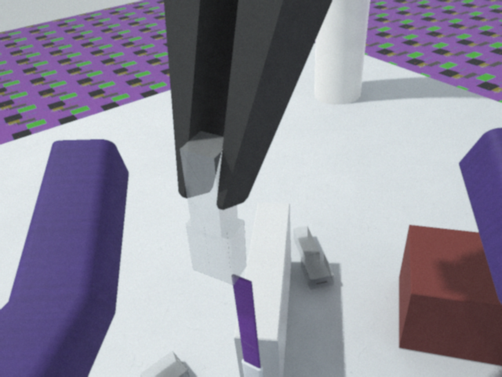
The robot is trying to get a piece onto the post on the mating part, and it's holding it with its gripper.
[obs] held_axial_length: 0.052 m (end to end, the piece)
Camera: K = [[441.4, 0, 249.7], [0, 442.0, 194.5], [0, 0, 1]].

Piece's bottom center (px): [219, 267]
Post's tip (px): [241, 278]
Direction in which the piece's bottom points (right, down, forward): [0.03, 0.78, 0.62]
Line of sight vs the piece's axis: 42.4°
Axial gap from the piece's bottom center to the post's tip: 1.2 mm
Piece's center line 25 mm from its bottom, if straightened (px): [210, 214]
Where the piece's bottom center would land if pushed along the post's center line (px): [220, 270]

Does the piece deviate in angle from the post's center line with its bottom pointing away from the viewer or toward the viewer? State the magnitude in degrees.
1.4° away

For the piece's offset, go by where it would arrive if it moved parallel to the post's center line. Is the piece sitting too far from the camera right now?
Yes

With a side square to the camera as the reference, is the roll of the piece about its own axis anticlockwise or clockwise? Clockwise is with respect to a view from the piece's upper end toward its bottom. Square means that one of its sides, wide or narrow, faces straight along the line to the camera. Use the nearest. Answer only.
Clockwise

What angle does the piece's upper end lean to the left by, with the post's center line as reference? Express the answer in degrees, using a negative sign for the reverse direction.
-2.4

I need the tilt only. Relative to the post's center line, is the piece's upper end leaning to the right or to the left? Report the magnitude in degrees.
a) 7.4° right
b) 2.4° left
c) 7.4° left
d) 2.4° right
d

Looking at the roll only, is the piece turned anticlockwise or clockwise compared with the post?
Anticlockwise

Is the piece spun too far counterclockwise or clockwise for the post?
Counterclockwise

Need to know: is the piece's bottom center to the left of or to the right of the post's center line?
Left

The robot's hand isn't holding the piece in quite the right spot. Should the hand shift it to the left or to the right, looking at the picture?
It should shift it to the right.
